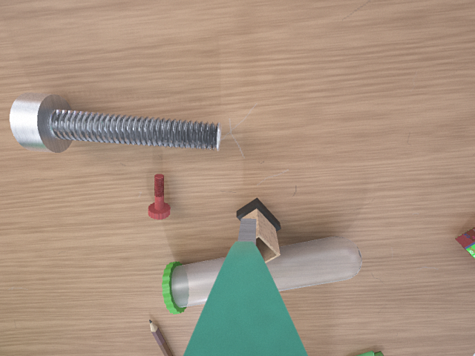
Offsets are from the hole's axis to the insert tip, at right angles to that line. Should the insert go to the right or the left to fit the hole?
It should go to the right.

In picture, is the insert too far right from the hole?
No

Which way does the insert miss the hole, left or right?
left

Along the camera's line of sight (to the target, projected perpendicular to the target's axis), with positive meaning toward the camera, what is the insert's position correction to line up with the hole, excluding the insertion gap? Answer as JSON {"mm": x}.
{"mm": -18}

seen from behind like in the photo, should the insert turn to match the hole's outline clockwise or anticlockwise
anticlockwise

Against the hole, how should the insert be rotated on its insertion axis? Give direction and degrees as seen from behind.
Anticlockwise 38°

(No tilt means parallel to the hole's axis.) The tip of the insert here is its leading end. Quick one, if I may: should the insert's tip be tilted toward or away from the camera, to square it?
Toward

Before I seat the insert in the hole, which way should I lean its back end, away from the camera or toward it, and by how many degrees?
Away from the camera, by 7 degrees.
